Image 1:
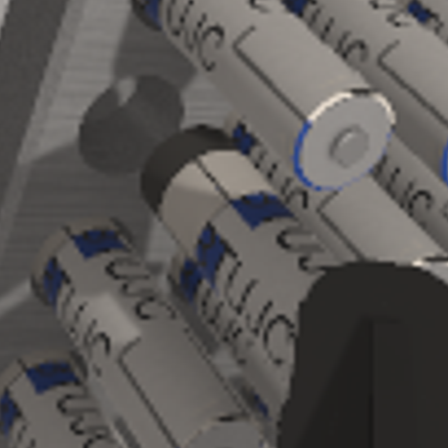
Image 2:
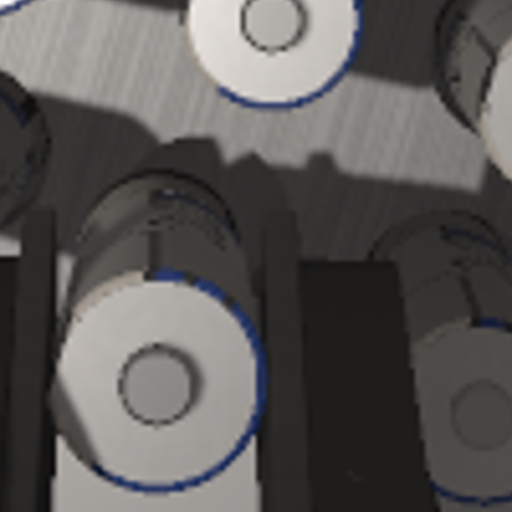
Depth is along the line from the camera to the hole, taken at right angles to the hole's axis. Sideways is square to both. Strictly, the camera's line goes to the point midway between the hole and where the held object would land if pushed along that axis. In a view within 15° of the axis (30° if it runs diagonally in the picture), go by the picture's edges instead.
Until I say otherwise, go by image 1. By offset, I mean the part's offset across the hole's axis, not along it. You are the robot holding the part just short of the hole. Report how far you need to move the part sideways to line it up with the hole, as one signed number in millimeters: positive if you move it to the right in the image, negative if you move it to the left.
-1.6 mm

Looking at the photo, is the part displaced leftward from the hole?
No

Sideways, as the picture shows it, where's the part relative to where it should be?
Too far right

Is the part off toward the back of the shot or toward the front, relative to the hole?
Toward the front

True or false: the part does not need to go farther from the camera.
False

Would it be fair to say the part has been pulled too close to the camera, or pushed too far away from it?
pulled

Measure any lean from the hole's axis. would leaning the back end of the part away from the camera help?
no

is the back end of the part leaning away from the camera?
yes

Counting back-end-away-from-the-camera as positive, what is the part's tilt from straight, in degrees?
3 degrees
